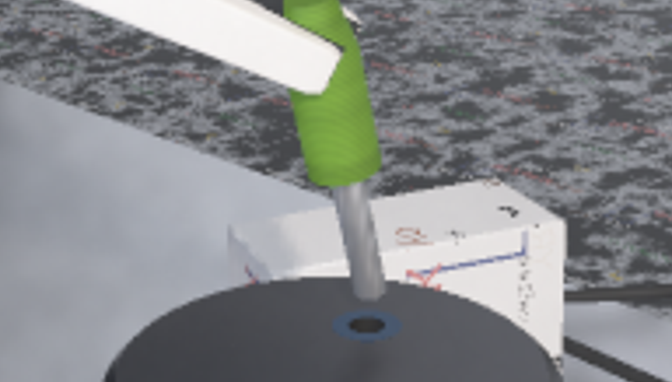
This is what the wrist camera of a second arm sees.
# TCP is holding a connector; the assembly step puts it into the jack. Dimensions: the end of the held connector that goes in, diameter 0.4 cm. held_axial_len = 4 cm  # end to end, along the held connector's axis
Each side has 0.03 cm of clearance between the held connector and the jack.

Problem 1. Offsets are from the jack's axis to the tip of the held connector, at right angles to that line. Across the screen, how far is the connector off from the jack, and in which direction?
0.6 mm to the right
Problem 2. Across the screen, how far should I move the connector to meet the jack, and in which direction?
0.6 mm to the left
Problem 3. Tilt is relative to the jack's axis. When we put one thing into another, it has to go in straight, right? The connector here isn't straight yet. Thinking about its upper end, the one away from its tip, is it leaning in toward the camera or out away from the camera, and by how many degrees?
In toward the camera, 8.4 degrees.
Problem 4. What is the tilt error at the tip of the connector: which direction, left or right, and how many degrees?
Right, 8.7°
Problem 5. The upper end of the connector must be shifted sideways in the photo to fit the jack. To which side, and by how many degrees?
Right, 8.7°
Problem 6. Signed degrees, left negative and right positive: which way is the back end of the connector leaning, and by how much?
-8.7°
